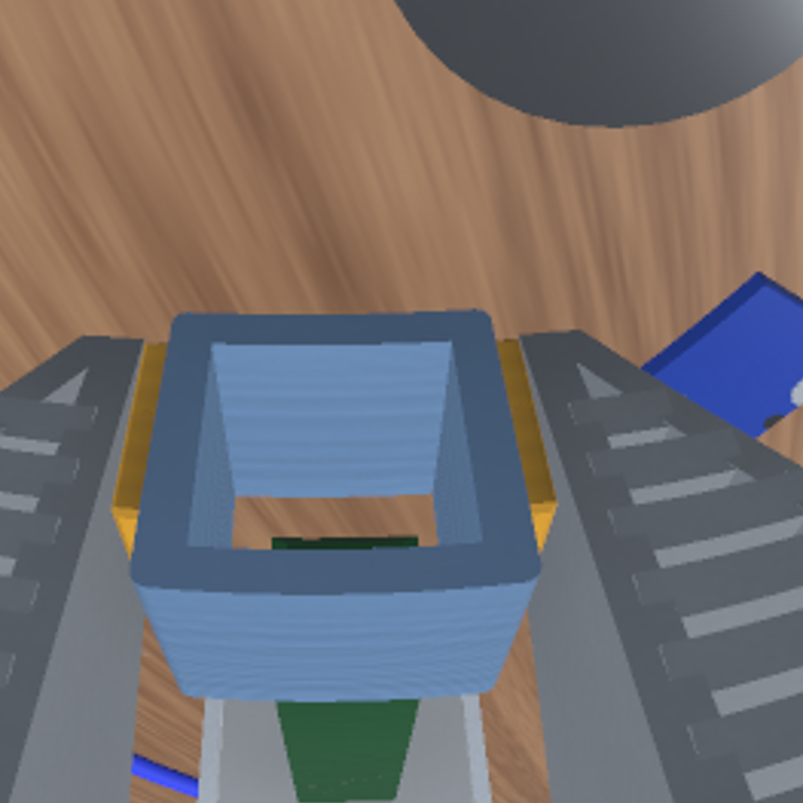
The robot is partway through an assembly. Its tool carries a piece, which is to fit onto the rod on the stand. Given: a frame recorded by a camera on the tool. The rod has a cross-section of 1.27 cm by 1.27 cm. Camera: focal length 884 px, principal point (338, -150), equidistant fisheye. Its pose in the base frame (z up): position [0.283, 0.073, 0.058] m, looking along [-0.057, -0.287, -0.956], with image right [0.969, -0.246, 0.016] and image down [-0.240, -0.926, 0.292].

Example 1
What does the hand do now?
It's lined up and straight, so push it straight on.
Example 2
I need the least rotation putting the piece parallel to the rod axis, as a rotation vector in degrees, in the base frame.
[0, 0, 0]
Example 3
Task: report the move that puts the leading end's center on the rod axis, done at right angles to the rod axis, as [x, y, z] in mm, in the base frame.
[0.9, -0.2, -0.1]
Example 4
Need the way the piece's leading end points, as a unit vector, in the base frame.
[-0.24, -0.97, 0.00]
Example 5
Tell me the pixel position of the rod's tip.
(346, 591)
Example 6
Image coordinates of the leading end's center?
(335, 578)
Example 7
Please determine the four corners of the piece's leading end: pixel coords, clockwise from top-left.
(202, 466), (464, 463), (497, 692), (177, 696)
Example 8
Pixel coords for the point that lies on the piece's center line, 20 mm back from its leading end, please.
(333, 451)
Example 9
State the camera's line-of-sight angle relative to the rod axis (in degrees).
25°
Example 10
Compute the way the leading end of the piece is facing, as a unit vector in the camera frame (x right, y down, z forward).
[0.00, 0.96, 0.29]
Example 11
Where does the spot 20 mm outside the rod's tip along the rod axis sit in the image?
(347, 472)
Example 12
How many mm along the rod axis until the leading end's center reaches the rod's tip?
2.9 mm
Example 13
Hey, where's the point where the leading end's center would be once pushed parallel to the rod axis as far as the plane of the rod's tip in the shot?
(335, 592)
